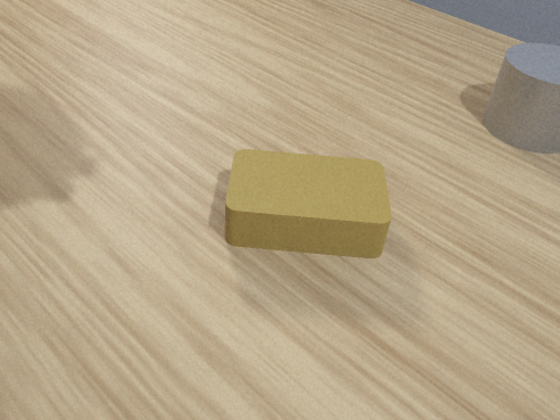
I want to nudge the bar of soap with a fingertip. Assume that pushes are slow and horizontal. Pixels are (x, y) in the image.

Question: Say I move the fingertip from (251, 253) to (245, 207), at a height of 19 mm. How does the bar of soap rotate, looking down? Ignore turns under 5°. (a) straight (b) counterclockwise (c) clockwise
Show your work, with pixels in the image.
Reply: In the image, it goes mostly up.
The center of mass is at (306, 201). Projected to the push's height, it's at (307, 194).
The push's line passes left of the center of mass.
Pushing up, left of the center of mass, turns it clockwise.
Answer: c
